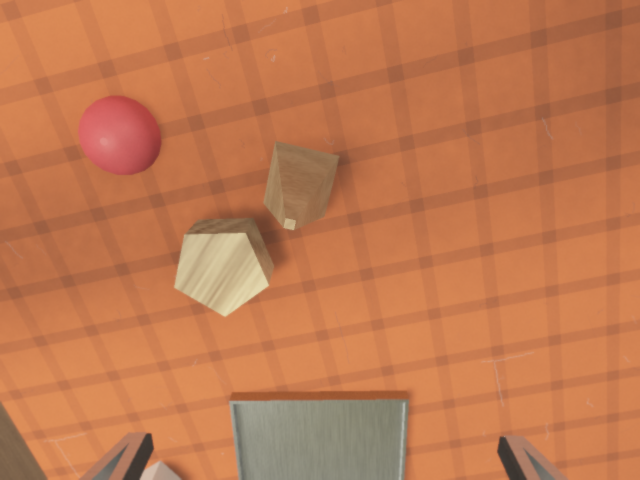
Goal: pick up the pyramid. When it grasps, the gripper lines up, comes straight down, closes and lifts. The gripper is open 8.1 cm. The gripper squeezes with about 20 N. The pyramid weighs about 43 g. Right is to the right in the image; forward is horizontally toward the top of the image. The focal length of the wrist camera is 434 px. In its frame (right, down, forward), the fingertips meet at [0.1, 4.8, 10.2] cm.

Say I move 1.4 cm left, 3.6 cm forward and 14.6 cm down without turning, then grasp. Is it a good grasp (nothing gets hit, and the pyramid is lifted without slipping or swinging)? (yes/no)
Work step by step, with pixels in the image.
Open fingertips: [222, 168] and [377, 169]
Their height above the table: 7.1 cm
Way in: clear.
Between the pads: nothing. They close 1.0 cm to the side of it.
Answer: no

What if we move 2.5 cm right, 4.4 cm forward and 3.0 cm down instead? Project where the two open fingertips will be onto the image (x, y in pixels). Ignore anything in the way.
[268, 223] and [576, 224]
